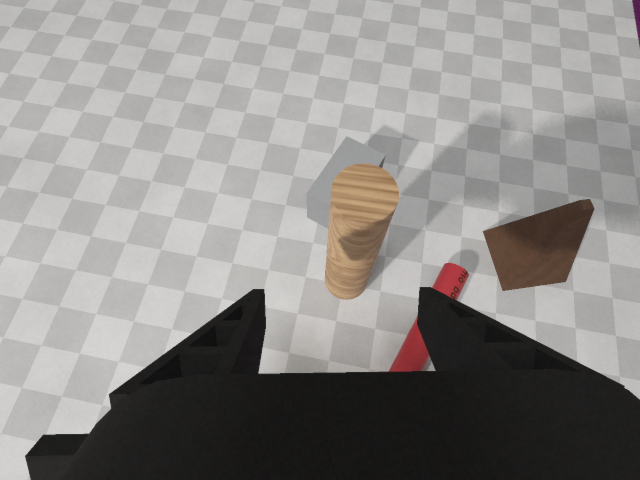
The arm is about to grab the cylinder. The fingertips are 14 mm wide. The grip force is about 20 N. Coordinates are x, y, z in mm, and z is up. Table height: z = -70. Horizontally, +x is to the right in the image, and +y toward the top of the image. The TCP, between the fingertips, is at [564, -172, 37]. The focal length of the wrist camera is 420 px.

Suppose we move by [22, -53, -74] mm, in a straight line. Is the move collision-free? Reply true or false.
true

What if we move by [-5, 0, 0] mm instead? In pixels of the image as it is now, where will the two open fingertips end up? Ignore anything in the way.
[249, 307] and [402, 306]

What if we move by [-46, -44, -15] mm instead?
[120, 449] and [279, 446]

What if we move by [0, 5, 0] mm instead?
[266, 293] and [416, 291]

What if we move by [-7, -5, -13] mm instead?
[249, 330] and [392, 328]

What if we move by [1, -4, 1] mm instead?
[267, 318] and [423, 316]

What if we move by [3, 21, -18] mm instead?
[281, 267] and [411, 266]

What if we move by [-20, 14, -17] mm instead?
[219, 284] and [352, 282]

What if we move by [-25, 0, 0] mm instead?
[191, 307] and [345, 305]
